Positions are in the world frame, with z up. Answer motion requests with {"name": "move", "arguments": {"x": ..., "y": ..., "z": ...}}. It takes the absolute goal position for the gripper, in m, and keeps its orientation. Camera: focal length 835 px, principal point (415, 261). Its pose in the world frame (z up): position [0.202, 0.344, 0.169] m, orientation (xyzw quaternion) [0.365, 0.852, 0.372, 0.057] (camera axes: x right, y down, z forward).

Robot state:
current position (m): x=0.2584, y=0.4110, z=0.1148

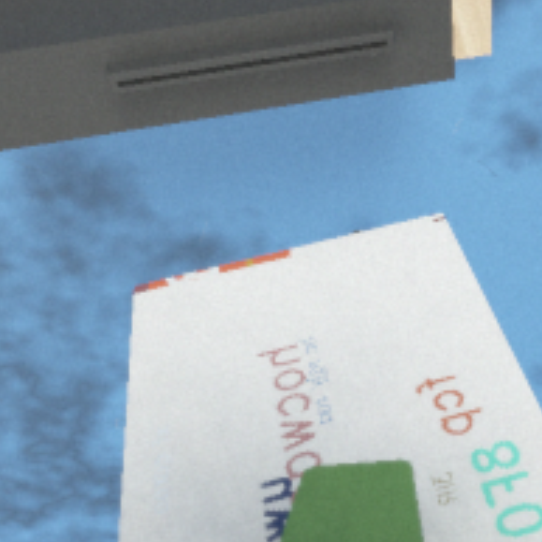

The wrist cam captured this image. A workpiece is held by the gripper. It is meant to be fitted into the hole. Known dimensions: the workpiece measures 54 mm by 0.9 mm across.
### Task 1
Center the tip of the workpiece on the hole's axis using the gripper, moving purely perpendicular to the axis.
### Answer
{"name": "move", "arguments": {"x": 0.2531, "y": 0.4001, "z": 0.1148}}
